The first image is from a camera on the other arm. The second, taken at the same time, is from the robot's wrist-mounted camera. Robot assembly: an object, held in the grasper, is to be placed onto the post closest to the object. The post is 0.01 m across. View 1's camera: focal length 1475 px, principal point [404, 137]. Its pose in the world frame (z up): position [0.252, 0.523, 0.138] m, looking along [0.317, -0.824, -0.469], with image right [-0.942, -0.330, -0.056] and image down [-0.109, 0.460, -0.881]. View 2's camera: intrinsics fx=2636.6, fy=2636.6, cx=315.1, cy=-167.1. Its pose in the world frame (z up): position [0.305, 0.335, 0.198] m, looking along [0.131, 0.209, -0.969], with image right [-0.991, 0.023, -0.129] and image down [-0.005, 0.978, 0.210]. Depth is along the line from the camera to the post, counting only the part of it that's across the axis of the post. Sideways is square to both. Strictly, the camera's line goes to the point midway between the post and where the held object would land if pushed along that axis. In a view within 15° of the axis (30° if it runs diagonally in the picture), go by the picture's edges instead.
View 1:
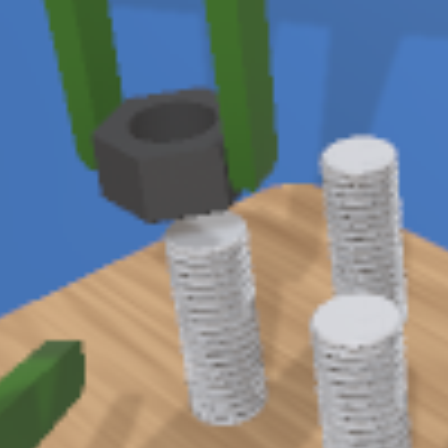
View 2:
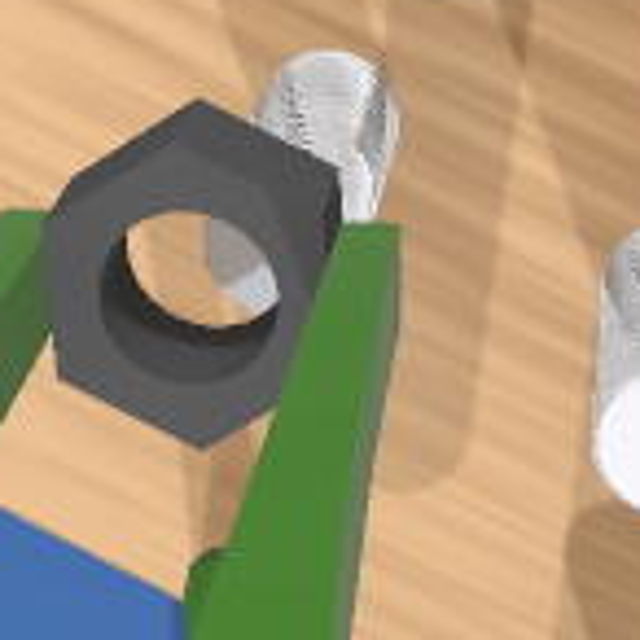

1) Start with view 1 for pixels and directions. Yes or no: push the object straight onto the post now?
No. Shift the object 2.0 mm right and 3.2 mm to the near side. Then slide it straight on.
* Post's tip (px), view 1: [205, 229]
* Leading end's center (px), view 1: [181, 185]
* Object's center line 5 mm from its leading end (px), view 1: [175, 148]
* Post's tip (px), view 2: [280, 246]
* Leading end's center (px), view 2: [212, 244]
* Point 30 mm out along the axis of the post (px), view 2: [195, 463]
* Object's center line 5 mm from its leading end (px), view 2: [198, 275]
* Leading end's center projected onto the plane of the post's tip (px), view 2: [224, 218]
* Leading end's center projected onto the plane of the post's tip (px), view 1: [185, 218]

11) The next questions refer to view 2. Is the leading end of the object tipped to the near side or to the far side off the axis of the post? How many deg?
0°

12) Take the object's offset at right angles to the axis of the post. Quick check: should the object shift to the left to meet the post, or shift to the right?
It should shift to the right.

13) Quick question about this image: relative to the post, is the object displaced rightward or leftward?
It's displaced leftward.
